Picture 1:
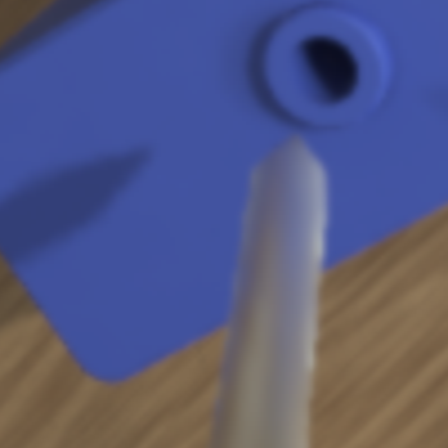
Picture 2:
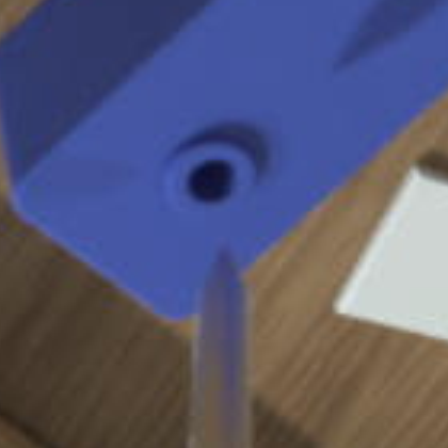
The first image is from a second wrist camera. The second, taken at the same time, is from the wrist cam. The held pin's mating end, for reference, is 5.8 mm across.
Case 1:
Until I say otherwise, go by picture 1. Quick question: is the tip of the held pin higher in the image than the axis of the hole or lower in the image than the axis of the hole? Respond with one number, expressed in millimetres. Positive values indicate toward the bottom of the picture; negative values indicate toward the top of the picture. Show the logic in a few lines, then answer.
Tip at [294, 138], hole at [323, 70]
Gap along the axis ≈ 13.6 mm
Pushed straight in, it lands at [338, 77]
Its miss has a component of 5.9 px toward the bottom of the picture
Scale that way ≈ 11.13 px/mm
Offset = 5.9 / 11.13 = 0.5 mm
Answer: 0.5
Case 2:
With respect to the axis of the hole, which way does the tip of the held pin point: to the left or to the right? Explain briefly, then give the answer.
Tip at [294, 138]
30 mm back along its center line: [272, 321]
If it were straight, that would be at [170, 309]
The difference has a component of 98.9 px to the right
At about 14.55 px/mm, that's 98.9 / 14.55 = 6.8 mm
Its tail end leans asin(6.8 / 30) = 13° that way, so its tip points to the left
Answer: Left
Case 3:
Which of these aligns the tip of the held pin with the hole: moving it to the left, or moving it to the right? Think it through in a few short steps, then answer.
Tip at [294, 138], hole at [323, 70]
Gap along the axis ≈ 13.6 mm
Pushed straight in, it lands at [338, 77]
Its miss has a component of 14.9 px to the right
Scale that way ≈ 11.52 px/mm
Offset = 14.9 / 11.52 = 1.3 mm
Answer: Left
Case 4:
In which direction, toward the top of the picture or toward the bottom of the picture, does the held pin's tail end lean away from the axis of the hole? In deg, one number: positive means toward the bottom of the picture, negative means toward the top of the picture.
1
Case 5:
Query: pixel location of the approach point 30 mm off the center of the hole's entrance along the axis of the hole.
[214, 216]
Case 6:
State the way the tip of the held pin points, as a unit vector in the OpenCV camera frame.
[0.00, -0.29, 0.96]
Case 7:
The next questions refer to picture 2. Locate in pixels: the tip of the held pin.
[225, 249]
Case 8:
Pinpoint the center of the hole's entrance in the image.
[212, 181]
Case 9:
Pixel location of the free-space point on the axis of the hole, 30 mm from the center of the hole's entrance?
[272, 345]
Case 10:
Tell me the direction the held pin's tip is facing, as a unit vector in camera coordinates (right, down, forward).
[0.00, -0.50, 0.87]
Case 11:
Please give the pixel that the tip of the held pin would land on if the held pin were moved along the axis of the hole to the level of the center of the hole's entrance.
[201, 180]
